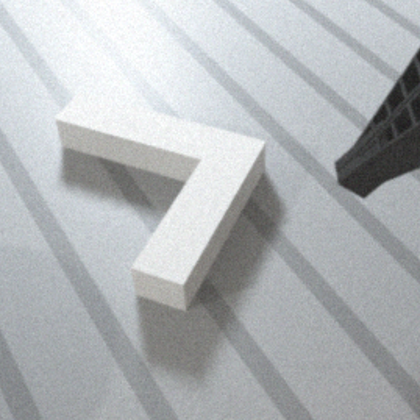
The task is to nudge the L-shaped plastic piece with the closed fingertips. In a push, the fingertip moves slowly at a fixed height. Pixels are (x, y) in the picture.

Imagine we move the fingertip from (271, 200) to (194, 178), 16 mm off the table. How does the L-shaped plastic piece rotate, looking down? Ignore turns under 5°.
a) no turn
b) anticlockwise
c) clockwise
a
